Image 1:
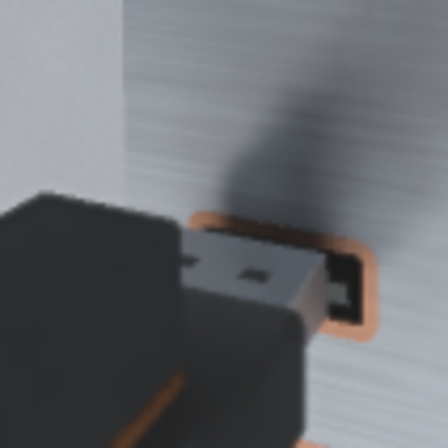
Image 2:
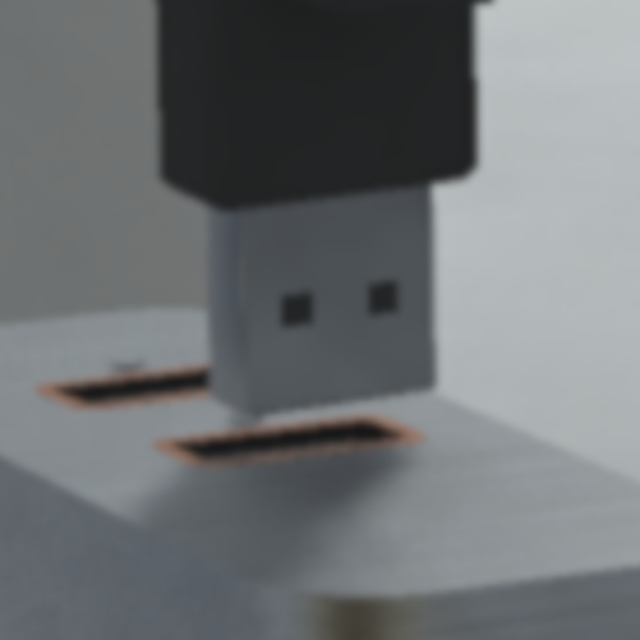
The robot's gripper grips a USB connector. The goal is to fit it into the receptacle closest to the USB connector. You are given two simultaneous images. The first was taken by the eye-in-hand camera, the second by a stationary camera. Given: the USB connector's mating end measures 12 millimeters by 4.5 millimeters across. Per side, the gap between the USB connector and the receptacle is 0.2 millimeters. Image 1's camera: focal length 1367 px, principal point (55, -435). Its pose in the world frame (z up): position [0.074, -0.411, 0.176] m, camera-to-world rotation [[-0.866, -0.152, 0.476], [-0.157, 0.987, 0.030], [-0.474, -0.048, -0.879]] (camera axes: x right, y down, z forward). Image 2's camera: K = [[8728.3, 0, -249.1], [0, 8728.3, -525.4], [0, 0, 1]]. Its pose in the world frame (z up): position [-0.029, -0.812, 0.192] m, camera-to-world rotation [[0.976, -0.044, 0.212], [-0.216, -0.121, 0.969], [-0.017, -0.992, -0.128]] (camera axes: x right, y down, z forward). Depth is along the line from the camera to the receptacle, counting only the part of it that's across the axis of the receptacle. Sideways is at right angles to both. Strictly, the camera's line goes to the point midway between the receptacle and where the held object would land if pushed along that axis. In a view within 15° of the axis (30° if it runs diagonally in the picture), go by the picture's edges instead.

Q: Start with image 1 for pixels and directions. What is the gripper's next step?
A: Shift the USB connector 1.9 mm to the right. Then guide it straight in.
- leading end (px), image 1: (246, 269)
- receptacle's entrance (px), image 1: (279, 274)
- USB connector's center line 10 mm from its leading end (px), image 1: (196, 328)
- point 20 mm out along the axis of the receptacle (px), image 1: (170, 408)
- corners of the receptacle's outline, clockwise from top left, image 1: (200, 223), (362, 255), (364, 327), (201, 291)
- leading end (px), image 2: (323, 396)
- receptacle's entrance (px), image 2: (289, 441)
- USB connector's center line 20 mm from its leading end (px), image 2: (316, 40)
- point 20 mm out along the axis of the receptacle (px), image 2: (286, 84)
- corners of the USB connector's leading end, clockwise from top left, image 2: (207, 400), (401, 373), (439, 391), (244, 419)
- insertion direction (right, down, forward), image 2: [0.02, 0.99, 0.13]
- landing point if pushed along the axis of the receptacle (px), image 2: (323, 441)
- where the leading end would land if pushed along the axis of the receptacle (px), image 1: (258, 255)
